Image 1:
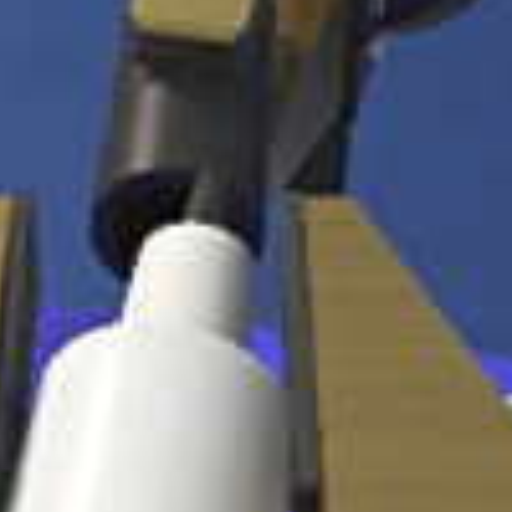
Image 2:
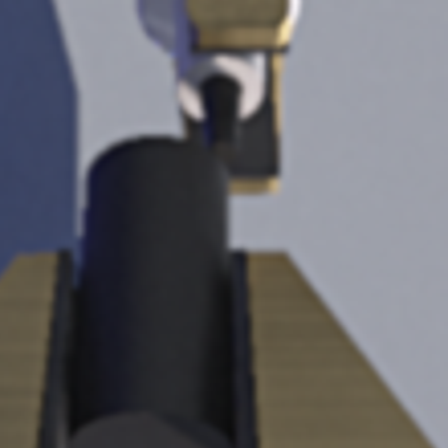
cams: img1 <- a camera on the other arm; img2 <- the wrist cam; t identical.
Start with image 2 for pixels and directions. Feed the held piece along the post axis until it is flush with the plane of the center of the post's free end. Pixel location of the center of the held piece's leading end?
(156, 177)
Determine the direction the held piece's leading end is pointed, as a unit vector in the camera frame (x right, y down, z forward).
[0.03, -0.75, 0.66]
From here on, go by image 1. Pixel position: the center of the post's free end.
(214, 184)
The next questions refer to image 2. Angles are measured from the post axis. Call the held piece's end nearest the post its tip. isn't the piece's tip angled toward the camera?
yes
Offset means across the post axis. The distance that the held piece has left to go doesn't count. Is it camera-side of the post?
No.
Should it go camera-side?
Yes.
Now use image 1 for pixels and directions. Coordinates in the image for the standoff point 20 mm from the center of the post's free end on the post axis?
(244, 31)
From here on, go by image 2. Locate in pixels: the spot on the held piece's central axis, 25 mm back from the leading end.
(151, 402)
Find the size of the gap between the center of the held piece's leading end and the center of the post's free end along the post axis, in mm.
1 mm
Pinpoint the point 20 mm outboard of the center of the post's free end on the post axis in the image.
(228, 313)
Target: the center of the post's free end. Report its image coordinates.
(222, 153)
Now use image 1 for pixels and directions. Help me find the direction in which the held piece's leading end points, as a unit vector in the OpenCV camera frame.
[-0.09, 0.61, -0.79]
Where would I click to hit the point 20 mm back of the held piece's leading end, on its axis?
(193, 84)
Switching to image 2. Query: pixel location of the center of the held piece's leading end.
(156, 182)
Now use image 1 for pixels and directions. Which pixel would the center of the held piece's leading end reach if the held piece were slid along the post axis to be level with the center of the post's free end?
(174, 242)
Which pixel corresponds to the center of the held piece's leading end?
(176, 236)
